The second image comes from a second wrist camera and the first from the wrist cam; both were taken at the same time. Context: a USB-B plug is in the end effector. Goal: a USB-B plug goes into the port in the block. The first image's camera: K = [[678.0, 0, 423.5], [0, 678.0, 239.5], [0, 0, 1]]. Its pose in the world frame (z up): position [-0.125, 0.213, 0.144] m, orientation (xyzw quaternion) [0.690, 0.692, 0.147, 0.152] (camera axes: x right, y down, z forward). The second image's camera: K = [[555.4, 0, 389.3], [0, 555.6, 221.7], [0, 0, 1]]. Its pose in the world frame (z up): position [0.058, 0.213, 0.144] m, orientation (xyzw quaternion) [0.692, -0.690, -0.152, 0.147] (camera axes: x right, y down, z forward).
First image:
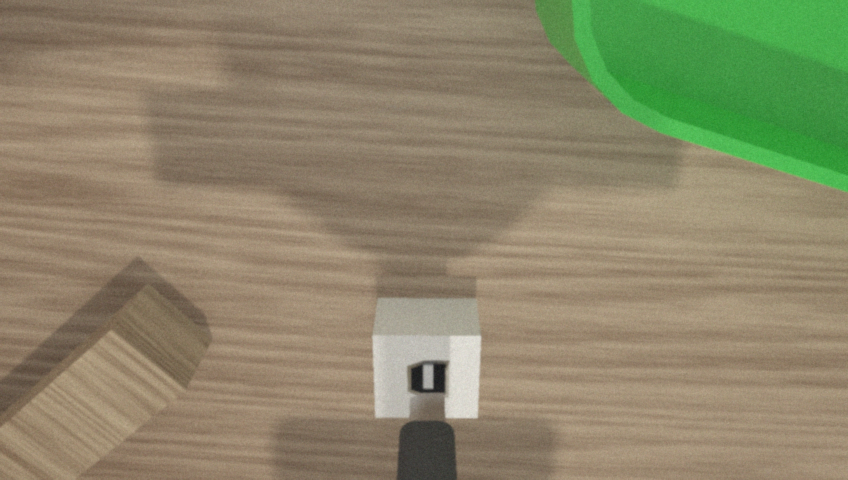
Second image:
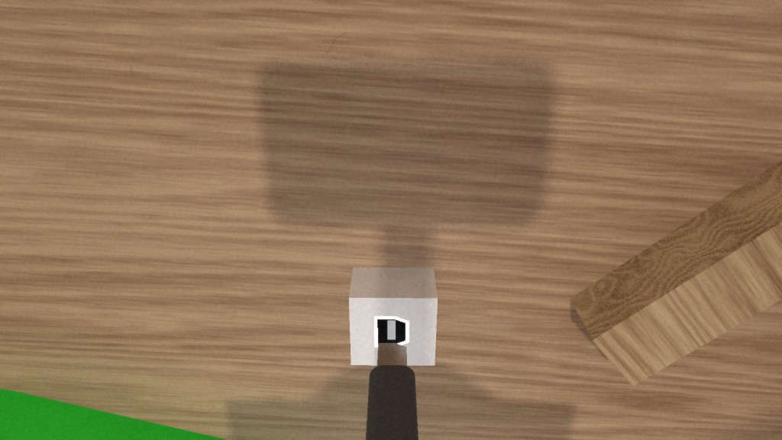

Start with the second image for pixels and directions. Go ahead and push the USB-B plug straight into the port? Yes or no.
Yes. It's lined up and straight, so push it straight in.
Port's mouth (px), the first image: [428, 379]
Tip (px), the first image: [427, 407]
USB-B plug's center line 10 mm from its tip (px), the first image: [427, 439]
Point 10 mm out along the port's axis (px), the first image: [428, 407]
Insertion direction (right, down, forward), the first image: [0.01, -0.41, 0.91]
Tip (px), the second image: [392, 354]
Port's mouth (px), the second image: [391, 331]
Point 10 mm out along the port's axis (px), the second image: [391, 354]
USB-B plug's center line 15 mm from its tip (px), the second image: [392, 395]
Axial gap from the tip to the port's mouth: 10.1 mm
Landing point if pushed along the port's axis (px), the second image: [392, 331]
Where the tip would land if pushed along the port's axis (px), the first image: [427, 379]
